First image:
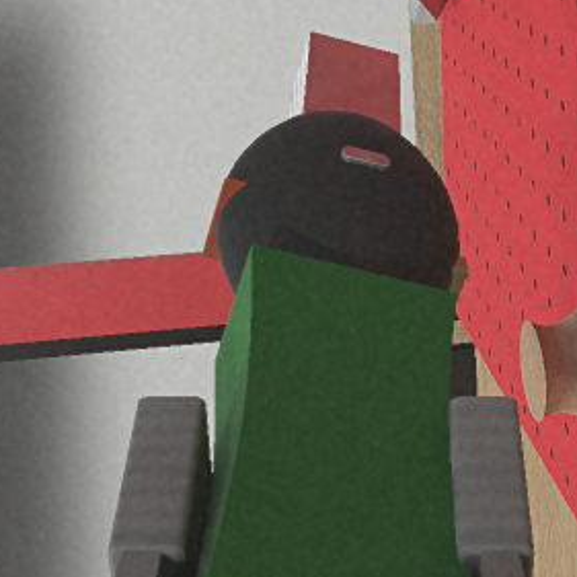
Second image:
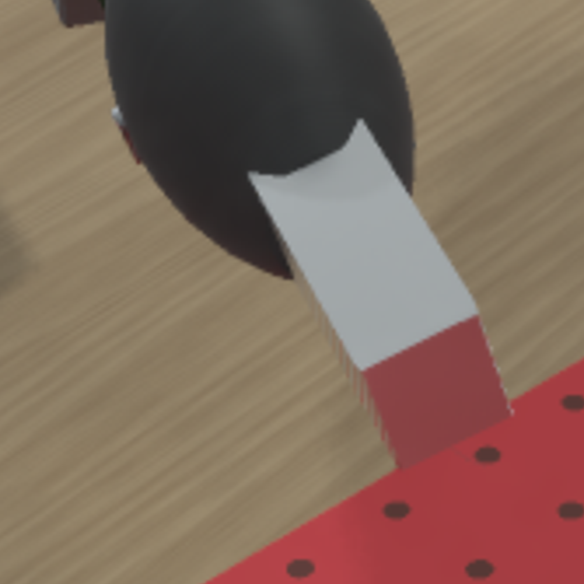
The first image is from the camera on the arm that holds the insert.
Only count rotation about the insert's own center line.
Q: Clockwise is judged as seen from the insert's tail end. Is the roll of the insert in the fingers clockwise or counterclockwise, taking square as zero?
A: Clockwise

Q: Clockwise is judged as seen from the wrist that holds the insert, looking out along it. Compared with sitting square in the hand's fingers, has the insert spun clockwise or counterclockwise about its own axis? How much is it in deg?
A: Clockwise, 17°

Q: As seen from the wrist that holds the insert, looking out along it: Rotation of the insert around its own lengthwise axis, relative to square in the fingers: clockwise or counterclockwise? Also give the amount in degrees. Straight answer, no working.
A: Clockwise, 17°

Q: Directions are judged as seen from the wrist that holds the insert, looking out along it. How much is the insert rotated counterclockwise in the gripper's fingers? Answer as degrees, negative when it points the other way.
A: -17

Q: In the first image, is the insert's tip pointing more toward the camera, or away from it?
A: Away
